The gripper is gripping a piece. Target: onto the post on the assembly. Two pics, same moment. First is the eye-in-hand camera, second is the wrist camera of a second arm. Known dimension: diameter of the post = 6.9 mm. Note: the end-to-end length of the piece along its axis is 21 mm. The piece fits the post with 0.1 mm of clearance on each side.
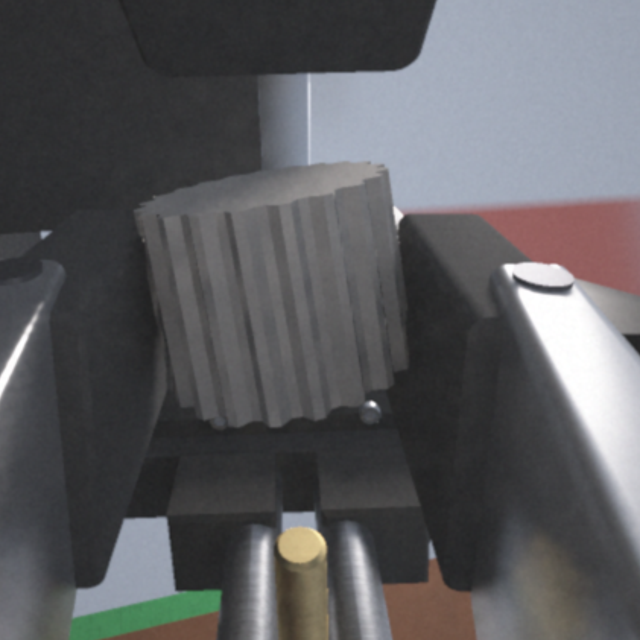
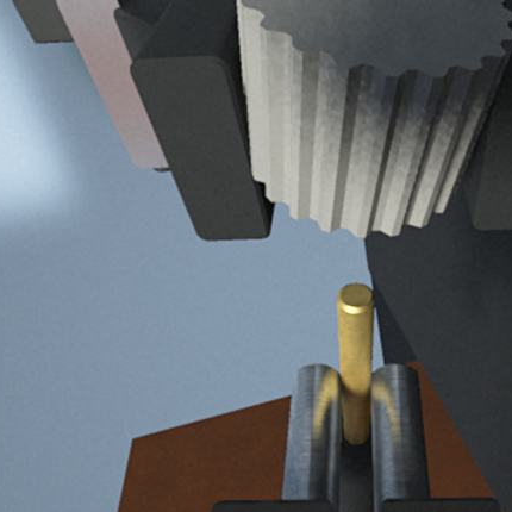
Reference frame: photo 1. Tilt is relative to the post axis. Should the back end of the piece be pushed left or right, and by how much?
Right, 7°
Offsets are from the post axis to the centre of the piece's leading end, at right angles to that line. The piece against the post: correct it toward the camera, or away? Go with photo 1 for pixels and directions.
away
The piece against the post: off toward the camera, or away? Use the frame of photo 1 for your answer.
toward the camera
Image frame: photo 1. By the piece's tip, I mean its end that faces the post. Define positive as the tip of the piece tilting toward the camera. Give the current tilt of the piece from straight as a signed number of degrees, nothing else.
4
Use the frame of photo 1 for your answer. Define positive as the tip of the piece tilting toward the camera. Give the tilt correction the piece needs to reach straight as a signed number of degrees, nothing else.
-4
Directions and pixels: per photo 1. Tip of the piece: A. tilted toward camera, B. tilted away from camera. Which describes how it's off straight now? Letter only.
A
